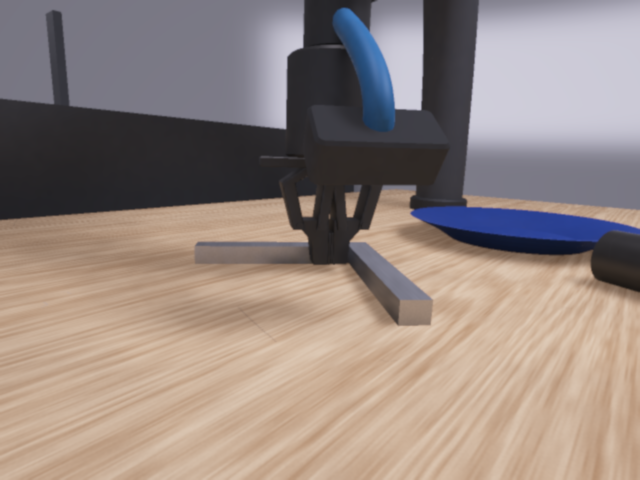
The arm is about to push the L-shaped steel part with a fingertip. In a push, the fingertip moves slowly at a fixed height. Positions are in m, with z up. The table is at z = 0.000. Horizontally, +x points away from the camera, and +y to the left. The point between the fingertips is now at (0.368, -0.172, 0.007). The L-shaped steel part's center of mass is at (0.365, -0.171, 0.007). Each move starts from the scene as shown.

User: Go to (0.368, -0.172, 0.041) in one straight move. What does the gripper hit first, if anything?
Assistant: Nothing

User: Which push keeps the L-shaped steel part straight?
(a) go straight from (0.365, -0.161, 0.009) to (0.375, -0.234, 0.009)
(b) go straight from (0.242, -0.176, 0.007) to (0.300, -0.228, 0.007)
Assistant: (a)

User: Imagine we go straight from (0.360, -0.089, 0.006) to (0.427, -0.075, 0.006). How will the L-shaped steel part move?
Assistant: It slides, and turns clockwise by about 30° (seen from above).

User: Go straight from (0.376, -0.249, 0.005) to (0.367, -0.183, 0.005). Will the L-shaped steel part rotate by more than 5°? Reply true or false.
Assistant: false

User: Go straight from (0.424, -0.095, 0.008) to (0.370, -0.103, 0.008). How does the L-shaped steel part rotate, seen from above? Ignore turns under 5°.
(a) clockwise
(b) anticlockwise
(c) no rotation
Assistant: b

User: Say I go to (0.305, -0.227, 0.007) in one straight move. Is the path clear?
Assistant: No.
